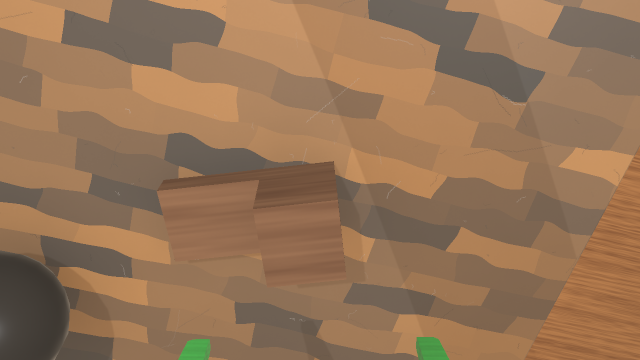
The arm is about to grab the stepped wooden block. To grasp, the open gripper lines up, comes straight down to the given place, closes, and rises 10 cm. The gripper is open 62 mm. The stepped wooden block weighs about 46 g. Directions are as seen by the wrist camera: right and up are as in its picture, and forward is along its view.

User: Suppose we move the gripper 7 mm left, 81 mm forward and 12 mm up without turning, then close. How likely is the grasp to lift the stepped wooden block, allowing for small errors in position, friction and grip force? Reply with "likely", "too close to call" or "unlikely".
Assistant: too close to call

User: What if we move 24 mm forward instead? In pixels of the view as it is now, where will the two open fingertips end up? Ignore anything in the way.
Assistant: (224, 322) and (403, 320)

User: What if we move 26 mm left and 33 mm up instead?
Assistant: (123, 235) and (329, 233)

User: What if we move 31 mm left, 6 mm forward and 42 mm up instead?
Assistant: (114, 202) and (313, 201)
